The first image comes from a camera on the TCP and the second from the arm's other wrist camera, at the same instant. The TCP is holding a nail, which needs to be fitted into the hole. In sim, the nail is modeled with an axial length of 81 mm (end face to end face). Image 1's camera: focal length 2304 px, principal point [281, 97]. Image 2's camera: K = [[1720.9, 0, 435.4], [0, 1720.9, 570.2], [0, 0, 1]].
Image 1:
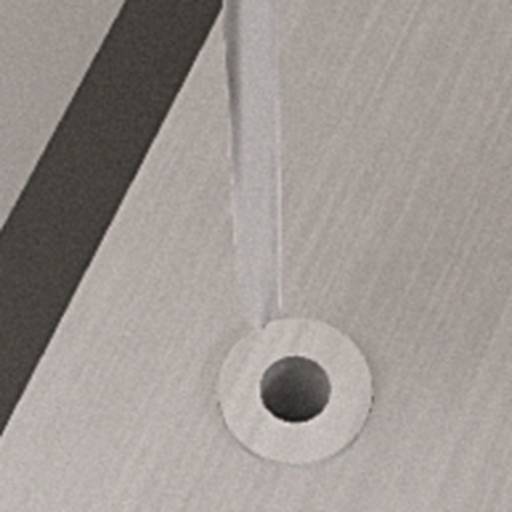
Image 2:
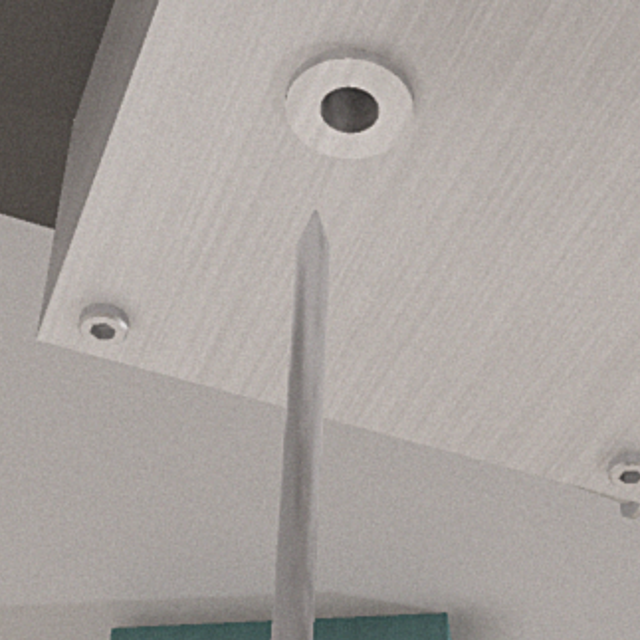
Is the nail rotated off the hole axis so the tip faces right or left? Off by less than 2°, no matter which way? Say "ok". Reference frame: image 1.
ok

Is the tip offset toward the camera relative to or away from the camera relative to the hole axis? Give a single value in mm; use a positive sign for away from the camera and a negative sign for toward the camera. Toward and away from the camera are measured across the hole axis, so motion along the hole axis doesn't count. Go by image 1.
-0.1

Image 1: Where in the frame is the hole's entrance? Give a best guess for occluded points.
[295, 389]

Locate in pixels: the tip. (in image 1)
[259, 327]

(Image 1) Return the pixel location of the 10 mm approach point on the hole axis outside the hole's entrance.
[296, 337]

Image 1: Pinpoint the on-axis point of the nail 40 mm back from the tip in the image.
[252, 33]

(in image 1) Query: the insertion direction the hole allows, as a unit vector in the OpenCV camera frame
[0.00, 0.46, 0.89]

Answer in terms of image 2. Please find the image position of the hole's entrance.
[349, 110]

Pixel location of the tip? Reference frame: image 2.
[315, 211]

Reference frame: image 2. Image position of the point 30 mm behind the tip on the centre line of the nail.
[298, 514]

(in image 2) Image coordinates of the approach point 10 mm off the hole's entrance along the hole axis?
[346, 194]

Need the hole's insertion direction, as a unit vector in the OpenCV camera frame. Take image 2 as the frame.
[0.00, -0.83, 0.56]

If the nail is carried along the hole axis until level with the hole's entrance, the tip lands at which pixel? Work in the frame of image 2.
[320, 111]

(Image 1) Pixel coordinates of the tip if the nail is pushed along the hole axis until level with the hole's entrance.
[260, 390]
